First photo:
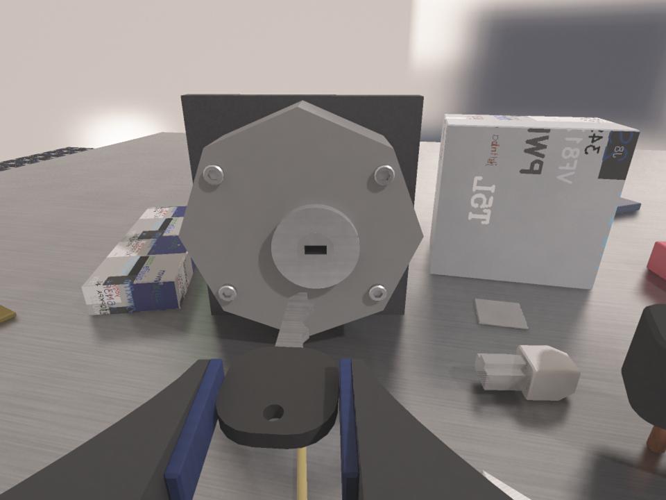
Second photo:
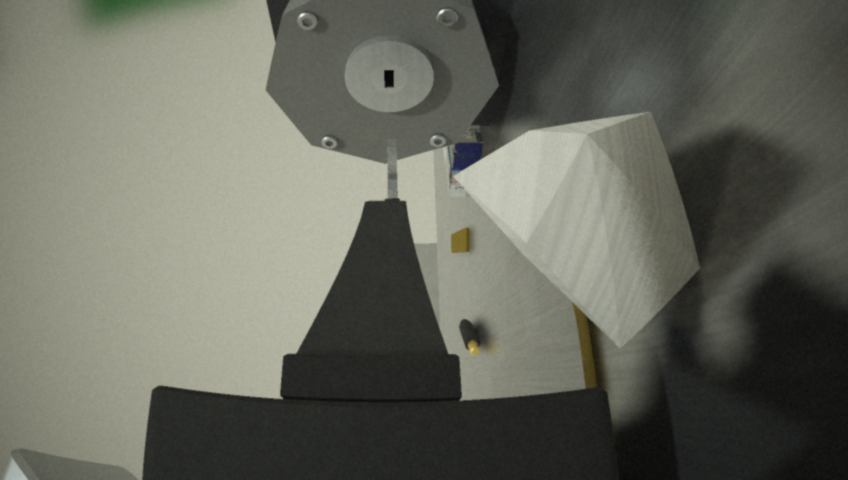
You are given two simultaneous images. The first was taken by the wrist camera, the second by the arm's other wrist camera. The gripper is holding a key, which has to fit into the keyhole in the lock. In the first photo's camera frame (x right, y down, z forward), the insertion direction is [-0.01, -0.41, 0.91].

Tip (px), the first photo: (303, 296)
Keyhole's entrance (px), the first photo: (315, 250)
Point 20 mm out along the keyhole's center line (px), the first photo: (313, 276)
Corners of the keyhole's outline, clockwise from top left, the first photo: (304, 245), (326, 245), (326, 254), (304, 254)
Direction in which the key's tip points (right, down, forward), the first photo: [0.06, -0.43, 0.90]
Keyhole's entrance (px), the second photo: (389, 78)
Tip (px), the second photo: (391, 141)
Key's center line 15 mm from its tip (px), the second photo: (392, 180)
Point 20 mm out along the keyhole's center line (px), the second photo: (387, 115)
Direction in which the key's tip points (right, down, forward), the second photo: [-0.05, -0.87, 0.48]
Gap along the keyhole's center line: 2.94 cm
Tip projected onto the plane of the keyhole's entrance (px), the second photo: (393, 84)
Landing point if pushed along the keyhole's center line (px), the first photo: (308, 253)
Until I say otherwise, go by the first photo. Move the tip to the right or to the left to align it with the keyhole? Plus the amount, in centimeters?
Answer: 0.24 cm right
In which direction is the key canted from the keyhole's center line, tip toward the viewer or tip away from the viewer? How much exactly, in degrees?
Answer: 2° toward
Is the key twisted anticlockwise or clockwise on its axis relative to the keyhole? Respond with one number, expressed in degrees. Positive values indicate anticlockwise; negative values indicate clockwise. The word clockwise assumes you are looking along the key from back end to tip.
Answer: 0
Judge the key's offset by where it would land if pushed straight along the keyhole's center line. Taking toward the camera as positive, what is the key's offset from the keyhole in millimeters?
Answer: -1.8 mm
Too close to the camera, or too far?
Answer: Too far.
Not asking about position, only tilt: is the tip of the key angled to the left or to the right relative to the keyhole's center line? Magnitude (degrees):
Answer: 4° right
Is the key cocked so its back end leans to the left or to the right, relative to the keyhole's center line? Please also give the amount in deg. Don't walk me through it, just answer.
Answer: 4° left
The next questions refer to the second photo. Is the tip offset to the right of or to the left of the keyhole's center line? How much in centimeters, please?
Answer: 0.17 cm right
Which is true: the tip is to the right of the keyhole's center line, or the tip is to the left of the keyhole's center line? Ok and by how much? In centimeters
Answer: 0.17 cm right
